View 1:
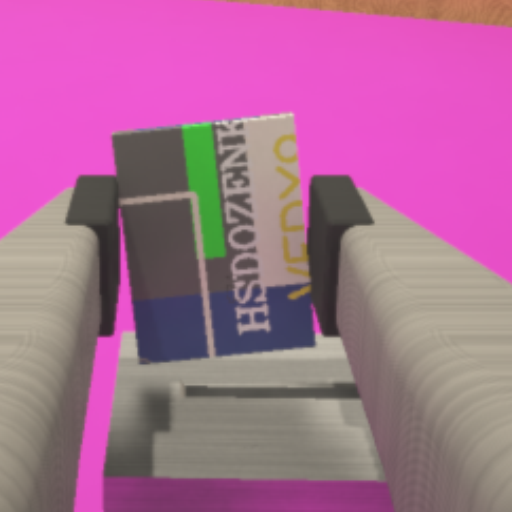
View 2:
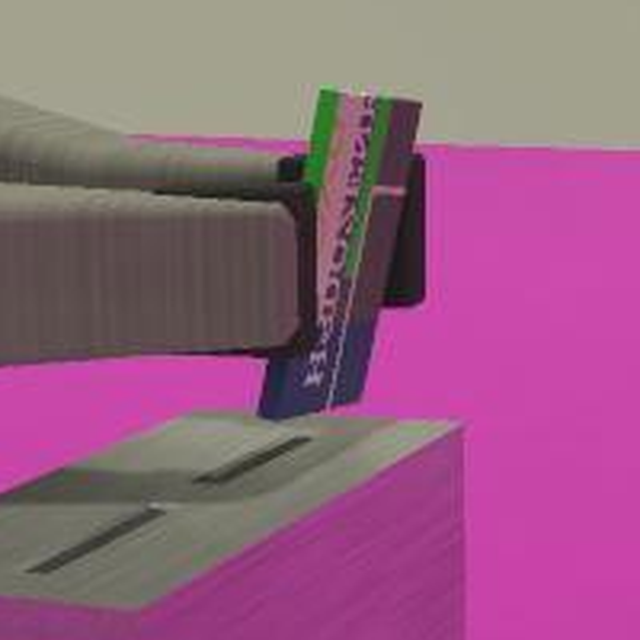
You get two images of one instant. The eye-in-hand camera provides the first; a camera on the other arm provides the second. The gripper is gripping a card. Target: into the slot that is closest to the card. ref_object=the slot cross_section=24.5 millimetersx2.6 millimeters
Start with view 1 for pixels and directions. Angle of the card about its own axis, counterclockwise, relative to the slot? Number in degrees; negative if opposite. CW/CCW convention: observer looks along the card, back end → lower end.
1
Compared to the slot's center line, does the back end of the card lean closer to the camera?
no
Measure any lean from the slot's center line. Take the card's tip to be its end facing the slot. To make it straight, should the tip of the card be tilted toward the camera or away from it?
The tip should be tilted 10° away from the camera.
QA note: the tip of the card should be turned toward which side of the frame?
Left
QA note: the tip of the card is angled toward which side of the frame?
Right
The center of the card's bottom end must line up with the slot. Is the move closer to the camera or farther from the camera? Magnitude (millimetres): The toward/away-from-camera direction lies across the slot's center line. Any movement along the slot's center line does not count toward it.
2.3 mm closer
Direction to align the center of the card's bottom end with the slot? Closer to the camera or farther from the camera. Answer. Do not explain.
closer
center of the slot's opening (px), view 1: (276, 389)
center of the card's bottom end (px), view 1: (227, 353)
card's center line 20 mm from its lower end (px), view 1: (211, 211)
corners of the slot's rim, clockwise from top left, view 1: (184, 382), (366, 384), (370, 397), (184, 394)
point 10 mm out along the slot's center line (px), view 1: (279, 324)
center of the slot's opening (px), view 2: (259, 456)
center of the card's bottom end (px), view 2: (310, 410)
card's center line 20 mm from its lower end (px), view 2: (350, 215)
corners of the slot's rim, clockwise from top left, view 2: (193, 482), (295, 431), (319, 433), (218, 484)
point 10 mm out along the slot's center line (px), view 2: (256, 358)
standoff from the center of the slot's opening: 3.6 mm
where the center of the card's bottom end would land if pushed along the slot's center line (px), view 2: (311, 445)
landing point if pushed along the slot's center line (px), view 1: (226, 376)
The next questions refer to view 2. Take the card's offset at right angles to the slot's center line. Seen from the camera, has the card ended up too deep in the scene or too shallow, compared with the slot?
Too deep
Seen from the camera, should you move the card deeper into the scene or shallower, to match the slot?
Shallower
